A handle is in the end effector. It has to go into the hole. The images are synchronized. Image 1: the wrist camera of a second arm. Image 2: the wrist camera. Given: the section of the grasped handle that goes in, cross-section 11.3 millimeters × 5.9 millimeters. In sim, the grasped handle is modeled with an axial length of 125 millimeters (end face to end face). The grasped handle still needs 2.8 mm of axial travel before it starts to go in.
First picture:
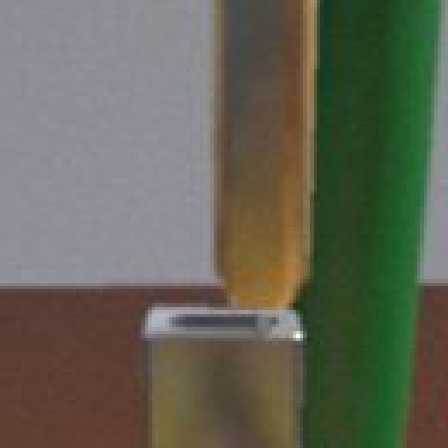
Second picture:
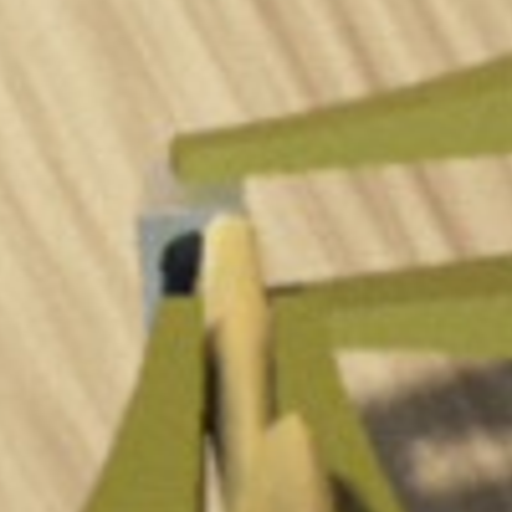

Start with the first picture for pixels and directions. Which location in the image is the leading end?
(260, 305)
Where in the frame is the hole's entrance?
(222, 321)
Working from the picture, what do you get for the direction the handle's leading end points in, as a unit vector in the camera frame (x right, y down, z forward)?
[-0.01, 0.94, 0.34]
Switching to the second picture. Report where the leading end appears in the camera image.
(226, 254)
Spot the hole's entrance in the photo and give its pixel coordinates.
(196, 287)
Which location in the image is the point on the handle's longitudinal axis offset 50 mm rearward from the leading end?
(239, 383)
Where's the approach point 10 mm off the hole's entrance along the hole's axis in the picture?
(195, 309)
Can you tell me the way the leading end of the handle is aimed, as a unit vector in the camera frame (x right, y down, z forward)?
[-0.07, -0.23, 0.97]
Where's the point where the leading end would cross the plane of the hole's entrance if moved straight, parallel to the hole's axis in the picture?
(226, 248)
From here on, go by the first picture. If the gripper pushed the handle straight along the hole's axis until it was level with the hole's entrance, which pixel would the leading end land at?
(260, 328)
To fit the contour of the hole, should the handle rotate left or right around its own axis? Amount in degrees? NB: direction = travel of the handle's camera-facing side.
right, 13 degrees
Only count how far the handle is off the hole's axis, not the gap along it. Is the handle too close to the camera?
Yes.
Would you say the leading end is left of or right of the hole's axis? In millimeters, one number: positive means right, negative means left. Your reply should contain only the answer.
5
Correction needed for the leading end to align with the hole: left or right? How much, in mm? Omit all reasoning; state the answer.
left, 5 mm
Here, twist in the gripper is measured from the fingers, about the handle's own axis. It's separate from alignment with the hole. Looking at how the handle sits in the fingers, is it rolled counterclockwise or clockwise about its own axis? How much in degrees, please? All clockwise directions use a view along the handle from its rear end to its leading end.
clockwise, 9 degrees
